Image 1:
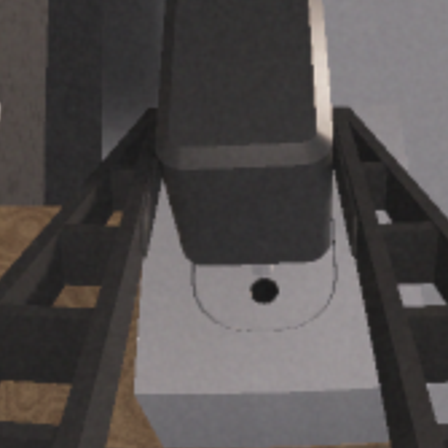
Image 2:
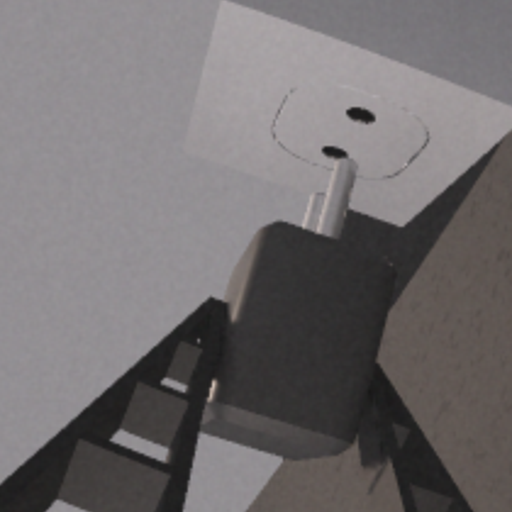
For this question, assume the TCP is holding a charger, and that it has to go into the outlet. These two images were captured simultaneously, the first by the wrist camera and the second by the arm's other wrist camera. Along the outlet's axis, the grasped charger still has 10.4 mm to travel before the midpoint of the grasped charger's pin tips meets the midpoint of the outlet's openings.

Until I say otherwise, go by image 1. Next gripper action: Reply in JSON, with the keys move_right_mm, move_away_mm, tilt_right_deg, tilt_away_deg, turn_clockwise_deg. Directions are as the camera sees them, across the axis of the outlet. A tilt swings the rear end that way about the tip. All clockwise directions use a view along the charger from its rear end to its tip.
{"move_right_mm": -0.2, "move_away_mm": 0.0, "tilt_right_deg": 0, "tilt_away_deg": 0, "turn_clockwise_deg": 0}
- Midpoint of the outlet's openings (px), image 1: (263, 249)
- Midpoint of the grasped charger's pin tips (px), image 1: (261, 225)
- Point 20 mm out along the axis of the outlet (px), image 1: (258, 200)
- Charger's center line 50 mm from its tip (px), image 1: (243, 65)
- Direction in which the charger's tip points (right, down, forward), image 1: [0.11, 0.69, 0.72]
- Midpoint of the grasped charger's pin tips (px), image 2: (334, 180)
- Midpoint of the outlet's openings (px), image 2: (347, 135)
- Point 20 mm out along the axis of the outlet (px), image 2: (322, 224)
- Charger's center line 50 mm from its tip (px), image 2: (263, 427)
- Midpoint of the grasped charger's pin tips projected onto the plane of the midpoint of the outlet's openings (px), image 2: (346, 135)
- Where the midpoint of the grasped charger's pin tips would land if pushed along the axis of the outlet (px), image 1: (264, 249)
